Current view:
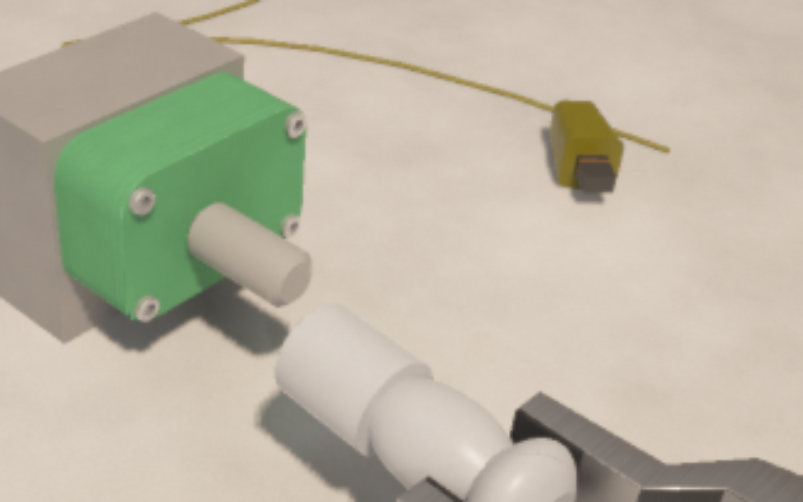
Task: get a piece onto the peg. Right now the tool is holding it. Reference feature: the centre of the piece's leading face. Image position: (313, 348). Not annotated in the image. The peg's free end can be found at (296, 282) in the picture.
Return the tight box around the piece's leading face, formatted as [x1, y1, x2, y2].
[273, 302, 350, 392]
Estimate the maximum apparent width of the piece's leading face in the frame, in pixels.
105
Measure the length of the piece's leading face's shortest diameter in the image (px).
55
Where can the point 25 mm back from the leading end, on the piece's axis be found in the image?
(397, 411)
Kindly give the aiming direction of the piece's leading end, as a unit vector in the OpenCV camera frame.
[-0.69, -0.48, 0.54]
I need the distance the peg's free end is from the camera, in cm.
27.2 cm
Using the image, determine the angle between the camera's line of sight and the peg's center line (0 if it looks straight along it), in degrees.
58
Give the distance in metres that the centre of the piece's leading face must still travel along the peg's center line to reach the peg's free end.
0.0162 m
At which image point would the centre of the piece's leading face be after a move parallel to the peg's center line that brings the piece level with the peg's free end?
(258, 313)
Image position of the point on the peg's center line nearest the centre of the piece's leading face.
(351, 315)
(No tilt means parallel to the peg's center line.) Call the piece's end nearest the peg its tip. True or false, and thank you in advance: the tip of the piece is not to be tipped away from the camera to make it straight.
True
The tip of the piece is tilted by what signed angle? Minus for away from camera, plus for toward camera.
-3°
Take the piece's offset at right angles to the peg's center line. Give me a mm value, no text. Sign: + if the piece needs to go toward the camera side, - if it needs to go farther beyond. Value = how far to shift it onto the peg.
-6.7
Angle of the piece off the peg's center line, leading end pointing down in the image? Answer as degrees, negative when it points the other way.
-4
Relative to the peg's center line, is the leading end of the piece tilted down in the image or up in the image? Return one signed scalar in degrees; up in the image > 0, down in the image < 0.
4
